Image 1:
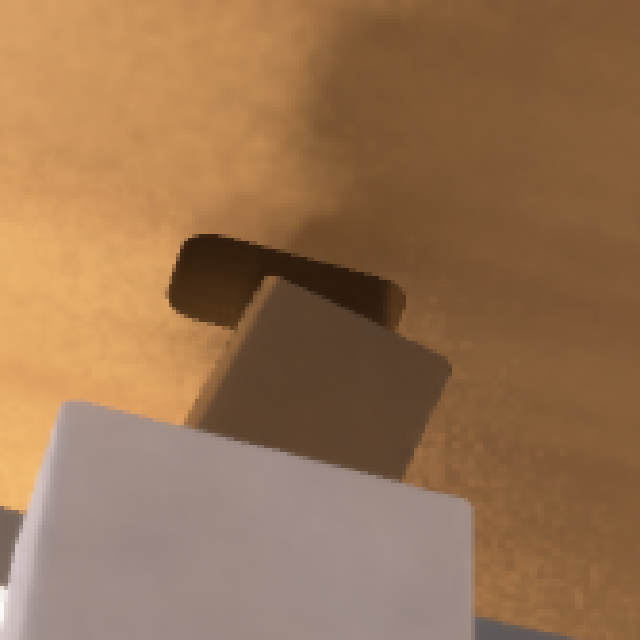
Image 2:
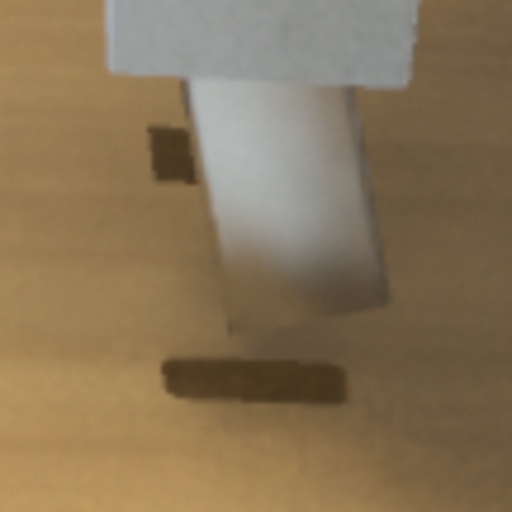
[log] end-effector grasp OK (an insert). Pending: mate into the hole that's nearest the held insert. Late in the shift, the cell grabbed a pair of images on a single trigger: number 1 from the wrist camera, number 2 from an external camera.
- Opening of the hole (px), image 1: (286, 298)
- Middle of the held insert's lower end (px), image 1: (347, 347)
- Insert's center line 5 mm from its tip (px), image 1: (306, 430)
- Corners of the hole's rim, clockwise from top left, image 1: (187, 226), (414, 286), (380, 367), (160, 310)
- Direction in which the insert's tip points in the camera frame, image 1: [0.25, -0.69, 0.68]
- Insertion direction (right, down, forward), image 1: [0.00, -0.77, 0.64]
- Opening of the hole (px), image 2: (256, 380)
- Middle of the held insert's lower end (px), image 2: (307, 305)
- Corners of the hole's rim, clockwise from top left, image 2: (160, 355), (345, 363), (353, 406), (165, 398)
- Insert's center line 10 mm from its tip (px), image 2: (273, 117)
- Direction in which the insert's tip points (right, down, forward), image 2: [0.21, 0.79, 0.57]
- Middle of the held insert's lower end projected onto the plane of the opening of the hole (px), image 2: (301, 369)
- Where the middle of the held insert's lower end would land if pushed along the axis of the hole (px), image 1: (353, 287)
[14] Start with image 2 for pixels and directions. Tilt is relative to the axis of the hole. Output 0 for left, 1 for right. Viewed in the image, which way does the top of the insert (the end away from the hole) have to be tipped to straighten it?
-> 1
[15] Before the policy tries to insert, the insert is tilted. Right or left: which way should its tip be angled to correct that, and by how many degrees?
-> Left, 15 degrees
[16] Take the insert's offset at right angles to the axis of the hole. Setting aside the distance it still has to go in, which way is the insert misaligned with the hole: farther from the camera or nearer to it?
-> Farther
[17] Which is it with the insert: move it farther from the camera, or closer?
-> Move it closer to the camera, 1.8 mm.
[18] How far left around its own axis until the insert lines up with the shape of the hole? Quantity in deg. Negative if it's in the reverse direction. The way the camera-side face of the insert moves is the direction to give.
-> -1
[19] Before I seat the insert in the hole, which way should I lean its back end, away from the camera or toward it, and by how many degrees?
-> Away from the camera, by 3 degrees.
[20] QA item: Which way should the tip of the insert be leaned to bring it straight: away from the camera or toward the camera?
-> The tip should be leaned 3° toward the camera.
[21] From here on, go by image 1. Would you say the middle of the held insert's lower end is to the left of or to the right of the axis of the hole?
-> Right
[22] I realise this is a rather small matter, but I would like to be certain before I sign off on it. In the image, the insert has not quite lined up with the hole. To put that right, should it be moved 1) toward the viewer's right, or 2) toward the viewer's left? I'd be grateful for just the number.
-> 2
